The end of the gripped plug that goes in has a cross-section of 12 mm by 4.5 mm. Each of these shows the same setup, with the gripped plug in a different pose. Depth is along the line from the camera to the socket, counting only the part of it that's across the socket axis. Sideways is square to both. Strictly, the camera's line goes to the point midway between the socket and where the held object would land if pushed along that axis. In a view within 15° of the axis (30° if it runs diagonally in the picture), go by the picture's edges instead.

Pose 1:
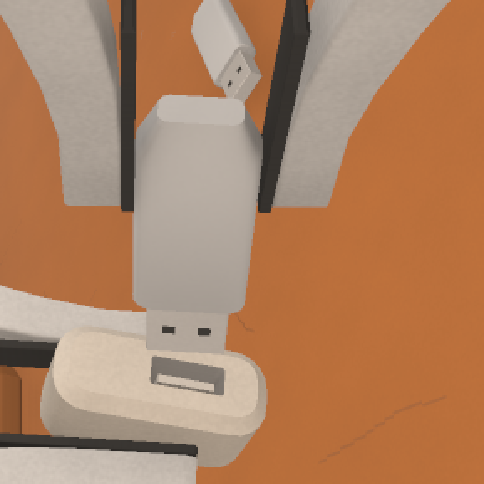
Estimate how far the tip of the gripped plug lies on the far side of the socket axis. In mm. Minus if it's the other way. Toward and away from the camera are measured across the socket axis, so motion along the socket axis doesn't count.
-3
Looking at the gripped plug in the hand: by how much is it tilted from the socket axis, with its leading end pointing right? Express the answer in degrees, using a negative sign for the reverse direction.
+14
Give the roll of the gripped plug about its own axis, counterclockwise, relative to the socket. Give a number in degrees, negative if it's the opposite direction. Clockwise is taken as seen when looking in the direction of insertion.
0
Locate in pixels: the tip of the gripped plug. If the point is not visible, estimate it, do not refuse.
(185, 340)
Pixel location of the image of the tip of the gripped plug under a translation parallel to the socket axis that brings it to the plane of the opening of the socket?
(164, 379)
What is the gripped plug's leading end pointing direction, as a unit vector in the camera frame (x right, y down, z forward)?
[-0.01, 0.70, 0.72]

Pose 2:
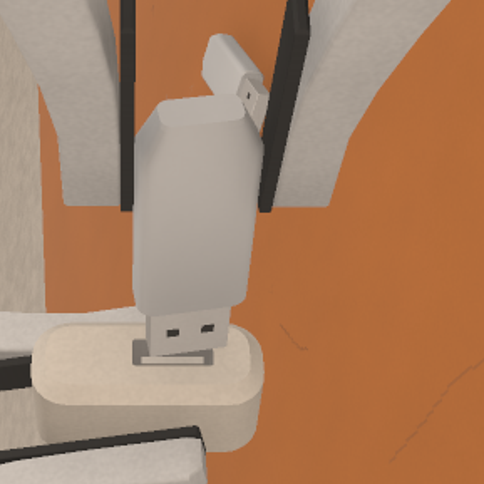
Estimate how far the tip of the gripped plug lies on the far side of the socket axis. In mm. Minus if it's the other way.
+1
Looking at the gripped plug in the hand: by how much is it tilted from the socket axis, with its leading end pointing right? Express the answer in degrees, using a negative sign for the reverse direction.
0
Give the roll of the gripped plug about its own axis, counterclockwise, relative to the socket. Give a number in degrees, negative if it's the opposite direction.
+9
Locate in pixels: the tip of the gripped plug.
(185, 340)
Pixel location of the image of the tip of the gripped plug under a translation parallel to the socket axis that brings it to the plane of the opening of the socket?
(185, 349)
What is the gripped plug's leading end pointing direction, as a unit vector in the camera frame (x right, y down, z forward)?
[-0.01, 0.70, 0.72]

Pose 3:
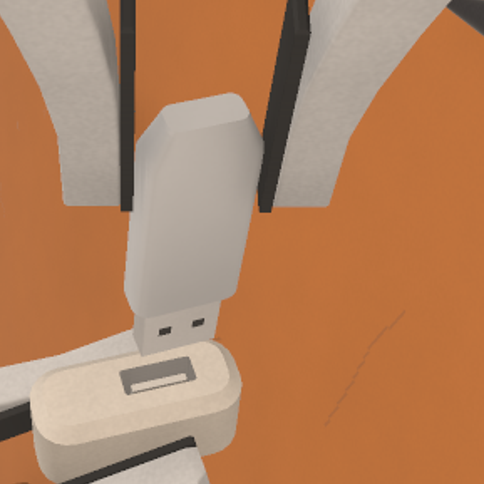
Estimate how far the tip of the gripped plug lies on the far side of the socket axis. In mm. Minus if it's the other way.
-6
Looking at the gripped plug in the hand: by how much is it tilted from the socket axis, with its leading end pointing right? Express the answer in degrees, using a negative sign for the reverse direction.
-3
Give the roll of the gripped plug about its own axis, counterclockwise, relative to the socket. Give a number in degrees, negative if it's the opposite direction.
+4
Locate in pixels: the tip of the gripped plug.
(173, 336)
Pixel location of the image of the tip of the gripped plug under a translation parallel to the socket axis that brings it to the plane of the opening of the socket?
(169, 406)
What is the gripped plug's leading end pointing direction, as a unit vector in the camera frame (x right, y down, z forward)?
[-0.06, 0.68, 0.73]

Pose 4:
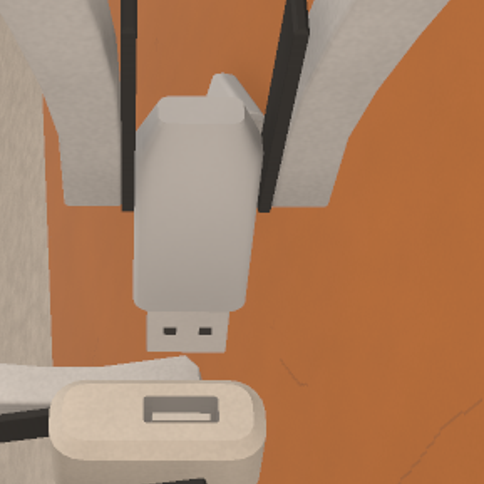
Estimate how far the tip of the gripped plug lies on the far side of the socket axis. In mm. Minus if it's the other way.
0
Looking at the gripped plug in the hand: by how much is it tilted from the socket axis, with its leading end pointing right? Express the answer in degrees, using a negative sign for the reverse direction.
0
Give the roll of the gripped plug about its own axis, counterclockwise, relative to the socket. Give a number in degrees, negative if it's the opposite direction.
0
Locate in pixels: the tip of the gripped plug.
(185, 340)
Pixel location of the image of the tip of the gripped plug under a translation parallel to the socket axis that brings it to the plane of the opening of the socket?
(181, 409)
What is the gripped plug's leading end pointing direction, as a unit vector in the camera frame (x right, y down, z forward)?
[-0.01, 0.70, 0.72]

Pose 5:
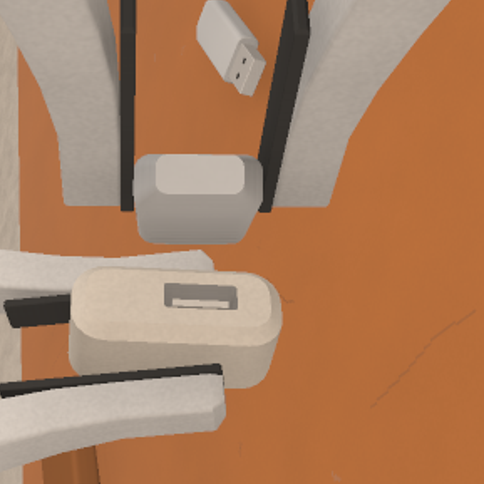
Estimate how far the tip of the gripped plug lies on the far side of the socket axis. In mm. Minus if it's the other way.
+2
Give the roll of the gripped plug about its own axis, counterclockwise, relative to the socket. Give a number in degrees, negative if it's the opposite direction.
0
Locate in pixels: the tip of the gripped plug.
(190, 230)
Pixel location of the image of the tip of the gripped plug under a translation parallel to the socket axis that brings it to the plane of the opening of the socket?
(180, 285)
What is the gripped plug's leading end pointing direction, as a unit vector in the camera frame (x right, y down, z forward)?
[0.02, 0.20, 0.98]

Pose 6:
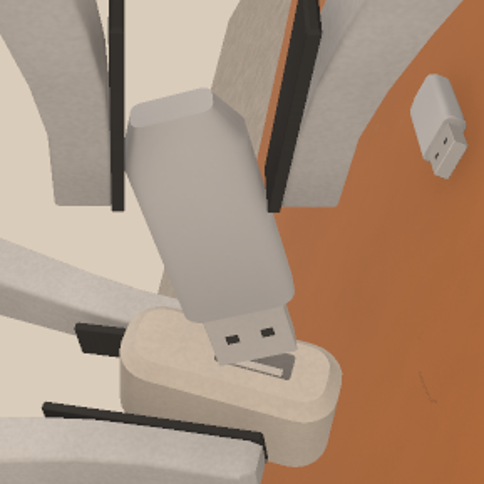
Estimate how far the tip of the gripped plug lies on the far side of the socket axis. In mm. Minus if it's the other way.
-6
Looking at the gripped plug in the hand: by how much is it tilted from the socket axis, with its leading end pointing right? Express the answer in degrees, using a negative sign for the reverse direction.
+18
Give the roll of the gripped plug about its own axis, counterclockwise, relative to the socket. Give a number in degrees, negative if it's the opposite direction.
+20
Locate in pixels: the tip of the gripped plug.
(257, 348)
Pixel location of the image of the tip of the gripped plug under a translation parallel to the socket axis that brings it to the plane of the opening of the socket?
(251, 386)
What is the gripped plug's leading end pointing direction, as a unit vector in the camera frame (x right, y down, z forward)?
[0.28, 0.72, 0.64]

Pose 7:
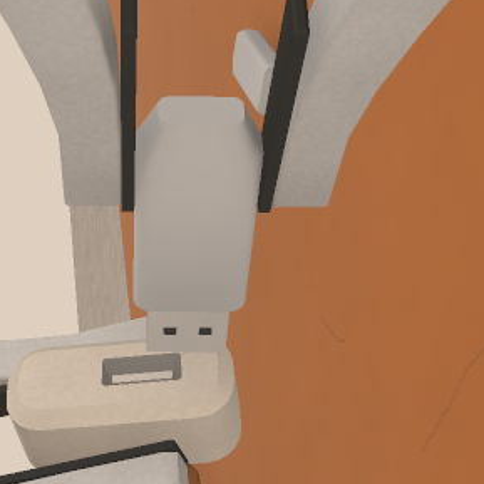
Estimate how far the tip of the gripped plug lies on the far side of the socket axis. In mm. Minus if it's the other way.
0
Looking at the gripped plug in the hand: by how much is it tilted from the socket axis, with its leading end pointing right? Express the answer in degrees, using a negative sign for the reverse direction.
-9
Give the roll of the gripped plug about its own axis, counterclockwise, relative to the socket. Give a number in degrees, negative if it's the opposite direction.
0
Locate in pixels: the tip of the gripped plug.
(185, 340)
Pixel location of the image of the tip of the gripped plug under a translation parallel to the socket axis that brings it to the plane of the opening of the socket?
(188, 357)
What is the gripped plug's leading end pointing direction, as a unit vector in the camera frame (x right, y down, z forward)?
[-0.01, 0.70, 0.72]

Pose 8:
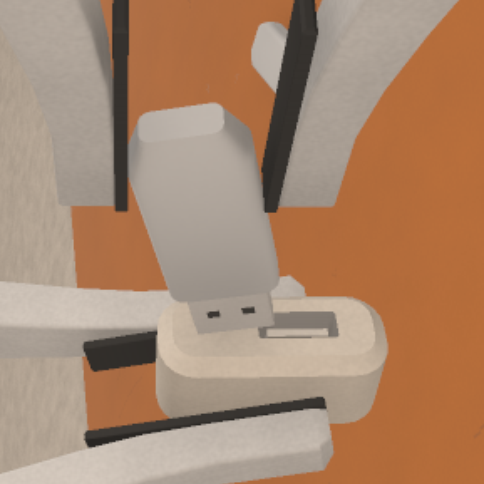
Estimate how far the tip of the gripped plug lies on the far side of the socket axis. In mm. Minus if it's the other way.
-2
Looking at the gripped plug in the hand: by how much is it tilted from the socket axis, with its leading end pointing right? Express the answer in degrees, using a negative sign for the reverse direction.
+11
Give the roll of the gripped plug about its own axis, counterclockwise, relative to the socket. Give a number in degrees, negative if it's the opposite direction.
-1
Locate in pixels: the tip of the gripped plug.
(235, 318)
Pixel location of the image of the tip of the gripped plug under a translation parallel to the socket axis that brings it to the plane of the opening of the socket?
(234, 326)
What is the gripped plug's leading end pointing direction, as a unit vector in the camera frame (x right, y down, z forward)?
[0.20, 0.60, 0.78]
